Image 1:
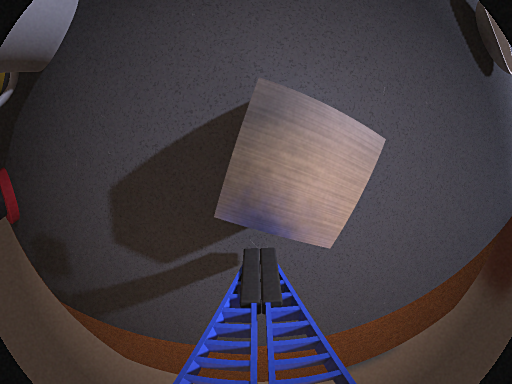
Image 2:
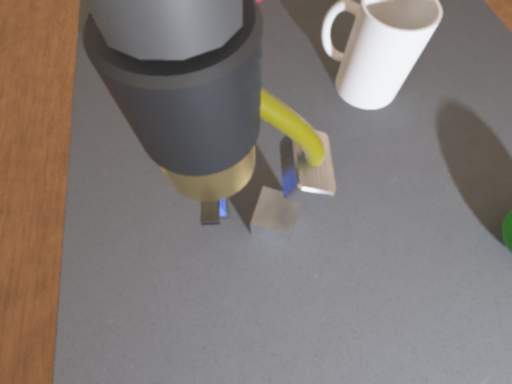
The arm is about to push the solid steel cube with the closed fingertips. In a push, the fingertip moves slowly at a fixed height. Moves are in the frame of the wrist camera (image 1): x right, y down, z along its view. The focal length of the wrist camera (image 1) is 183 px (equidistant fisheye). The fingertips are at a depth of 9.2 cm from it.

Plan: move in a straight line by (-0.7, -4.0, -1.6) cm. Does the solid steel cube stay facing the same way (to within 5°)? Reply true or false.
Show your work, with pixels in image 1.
The push goes from (259, 255) to (244, 175).
In image 1, it goes mostly up.
The center of mass is at (291, 160). Projected to the push's height, it's at (286, 155).
The push's line passes left of the center of mass.
Pushing up, left of the center of mass, turns it clockwise.
Answer: false

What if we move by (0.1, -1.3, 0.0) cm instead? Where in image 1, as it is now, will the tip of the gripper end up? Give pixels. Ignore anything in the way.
(261, 230)
